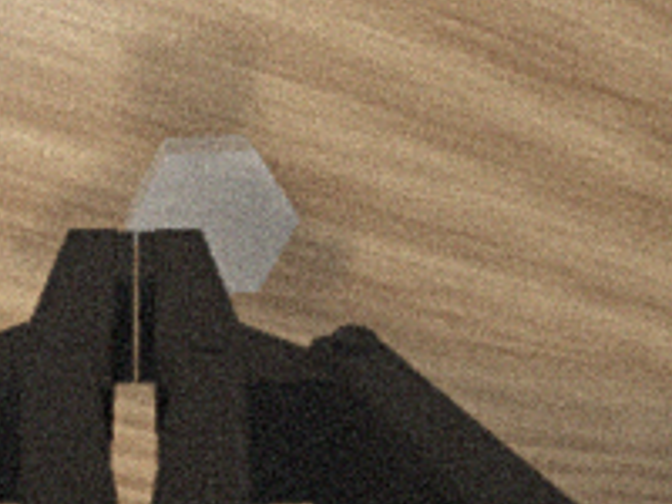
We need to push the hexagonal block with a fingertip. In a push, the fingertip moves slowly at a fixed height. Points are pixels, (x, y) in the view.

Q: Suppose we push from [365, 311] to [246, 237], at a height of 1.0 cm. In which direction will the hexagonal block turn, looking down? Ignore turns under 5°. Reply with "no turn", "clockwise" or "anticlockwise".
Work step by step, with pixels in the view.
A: In the view, it goes mostly left.
The center of mass is at [210, 214].
The push's line passes through the center of mass.
Pushing left, through the center of mass, slides it with almost no turn.
Answer: no turn
